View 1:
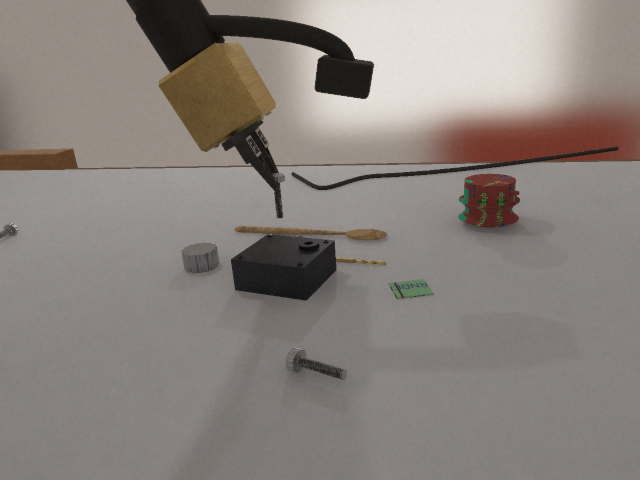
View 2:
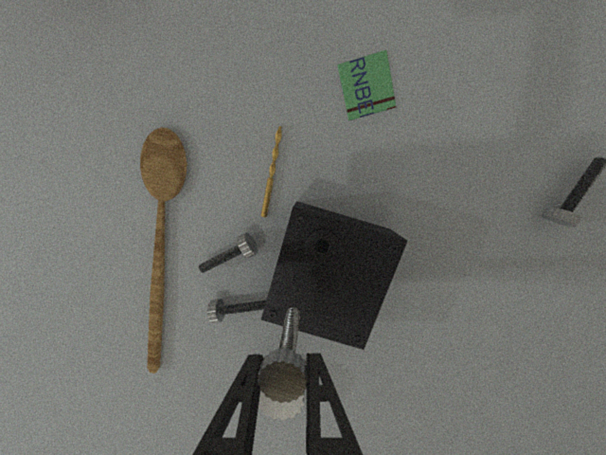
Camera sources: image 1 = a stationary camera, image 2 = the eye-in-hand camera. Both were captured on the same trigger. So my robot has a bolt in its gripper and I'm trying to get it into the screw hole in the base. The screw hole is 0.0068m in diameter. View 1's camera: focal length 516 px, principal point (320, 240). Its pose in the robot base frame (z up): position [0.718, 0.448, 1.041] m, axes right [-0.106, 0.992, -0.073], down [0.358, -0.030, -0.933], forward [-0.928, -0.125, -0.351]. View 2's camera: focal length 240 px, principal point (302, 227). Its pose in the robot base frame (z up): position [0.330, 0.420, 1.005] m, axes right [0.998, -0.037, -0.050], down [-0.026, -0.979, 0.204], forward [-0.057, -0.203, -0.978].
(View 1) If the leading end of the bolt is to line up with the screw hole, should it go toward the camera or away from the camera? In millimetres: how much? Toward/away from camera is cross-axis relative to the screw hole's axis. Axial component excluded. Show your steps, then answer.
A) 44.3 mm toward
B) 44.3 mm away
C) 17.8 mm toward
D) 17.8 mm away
View 1: leading end at (280, 217), screw hole at (308, 243)
View 2: leading end at (293, 313), screw hole at (322, 246)
Let g be the gap along the axis, d the offset away from view 1's camera, and s the offset to the right in view 1
s ≈ -21.4 mm
In view 1 it looks 23.1 mm out along the axis: 0.93 g + 0.36 d + 0.01 s = 23.1
In view 2 it looks -15.3 mm across the axis (right is positive): -0.99 d - 0.11 s = -15.3
Solving: g = 18.2 mm, d = 17.8 mm
So: C
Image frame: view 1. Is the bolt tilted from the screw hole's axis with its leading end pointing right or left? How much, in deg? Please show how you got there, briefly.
Leading end at (280, 217)
30 mm back along its center line: (276, 182)
If it were straight, that would be at (276, 182)
The difference has a component of 0.0 px left
At about 1.24 px/mm, that's 0.0 / 1.24 = 0.0 mm
Its tail end leans asin(0.0 / 30) = 0° that way
So: 0°
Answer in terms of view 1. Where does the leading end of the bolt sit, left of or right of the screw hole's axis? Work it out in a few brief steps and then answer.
Leading end at (280, 217), screw hole at (308, 243)
Gap along the axis ≈ 18.2 mm
Pushed straight in, it lands at (282, 238)
Its miss has a component of 26.0 px left
Scale that way ≈ 1.22 px/mm
Offset = 26.0 / 1.22 = 21.3 mm
So: left
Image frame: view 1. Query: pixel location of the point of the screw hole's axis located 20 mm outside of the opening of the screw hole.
(306, 219)
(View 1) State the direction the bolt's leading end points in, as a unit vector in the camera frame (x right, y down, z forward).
[0.07, 0.93, 0.35]
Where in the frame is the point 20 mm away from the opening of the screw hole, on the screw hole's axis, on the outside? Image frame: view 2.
(323, 261)
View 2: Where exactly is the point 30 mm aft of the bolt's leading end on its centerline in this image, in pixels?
(284, 366)
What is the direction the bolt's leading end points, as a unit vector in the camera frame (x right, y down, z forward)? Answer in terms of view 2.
[0.05, -0.20, 0.98]
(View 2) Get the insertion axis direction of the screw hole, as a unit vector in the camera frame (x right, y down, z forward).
[0.05, -0.20, 0.98]
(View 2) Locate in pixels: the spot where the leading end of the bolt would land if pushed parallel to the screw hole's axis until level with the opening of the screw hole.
(296, 293)
